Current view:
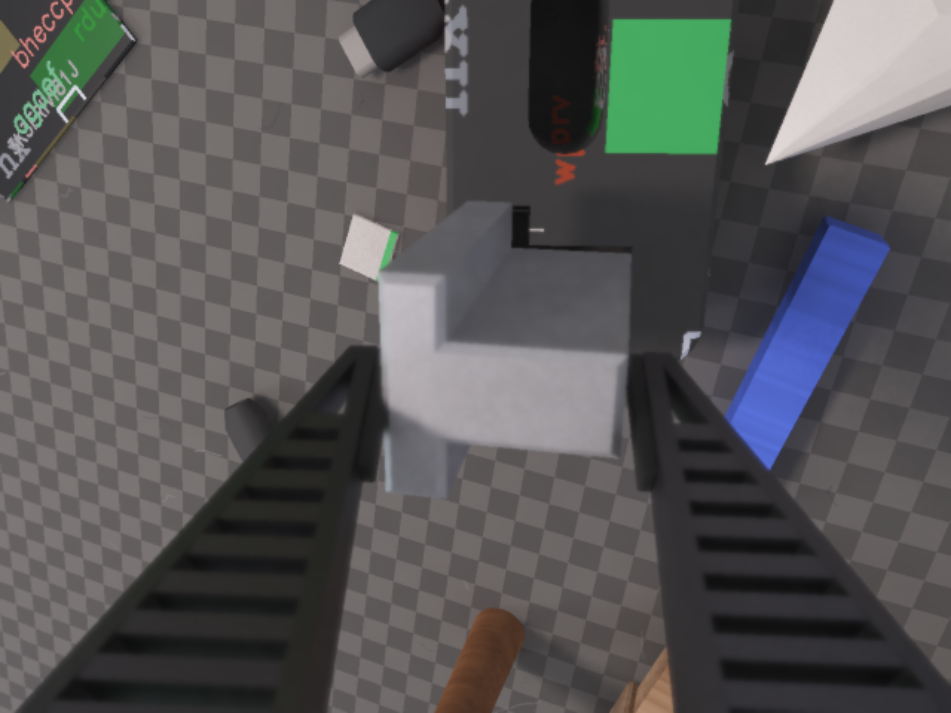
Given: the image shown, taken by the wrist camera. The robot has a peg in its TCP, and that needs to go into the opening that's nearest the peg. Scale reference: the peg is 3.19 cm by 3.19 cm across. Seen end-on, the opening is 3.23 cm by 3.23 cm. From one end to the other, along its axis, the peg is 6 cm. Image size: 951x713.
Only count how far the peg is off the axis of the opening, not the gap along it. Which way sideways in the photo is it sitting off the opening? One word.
left
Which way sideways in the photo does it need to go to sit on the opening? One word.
right
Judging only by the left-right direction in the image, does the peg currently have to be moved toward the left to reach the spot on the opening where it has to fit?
No
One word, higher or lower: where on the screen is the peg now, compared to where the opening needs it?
higher
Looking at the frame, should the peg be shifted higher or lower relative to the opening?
Lower
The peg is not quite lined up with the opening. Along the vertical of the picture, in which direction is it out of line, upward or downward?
Upward
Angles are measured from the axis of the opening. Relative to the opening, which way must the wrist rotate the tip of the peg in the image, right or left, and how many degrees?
Left, 8 degrees
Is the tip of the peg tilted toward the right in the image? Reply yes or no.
yes
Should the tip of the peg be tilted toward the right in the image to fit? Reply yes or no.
no
